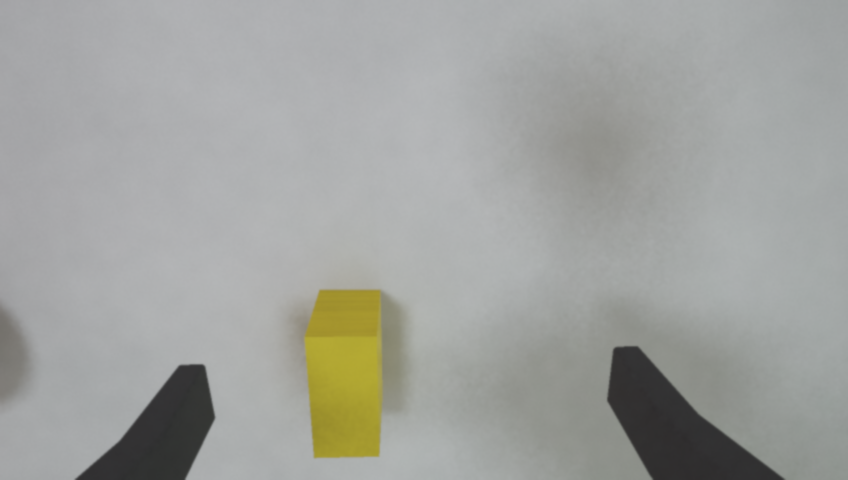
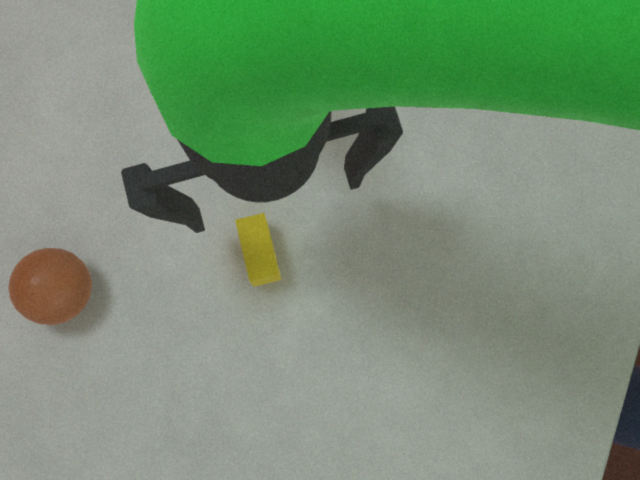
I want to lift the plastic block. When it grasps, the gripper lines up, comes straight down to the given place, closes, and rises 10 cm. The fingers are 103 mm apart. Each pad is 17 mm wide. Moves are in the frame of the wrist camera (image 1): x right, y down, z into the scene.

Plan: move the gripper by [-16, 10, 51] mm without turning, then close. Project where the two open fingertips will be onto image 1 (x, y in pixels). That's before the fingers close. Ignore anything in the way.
[222, 379] and [515, 367]

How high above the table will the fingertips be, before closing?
13 mm

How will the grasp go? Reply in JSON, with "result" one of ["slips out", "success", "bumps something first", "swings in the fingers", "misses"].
{"result": "success"}

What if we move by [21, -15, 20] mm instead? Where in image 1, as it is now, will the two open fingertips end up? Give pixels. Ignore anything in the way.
[311, 320] and [658, 306]

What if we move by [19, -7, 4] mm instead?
[290, 362] and [675, 346]

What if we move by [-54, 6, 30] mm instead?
[74, 384] and [405, 370]

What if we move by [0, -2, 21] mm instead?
[239, 367] and [585, 352]

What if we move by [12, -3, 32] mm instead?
[288, 353] and [612, 339]

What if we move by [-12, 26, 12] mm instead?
[183, 472] and [551, 455]

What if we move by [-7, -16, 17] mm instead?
[208, 319] and [565, 305]
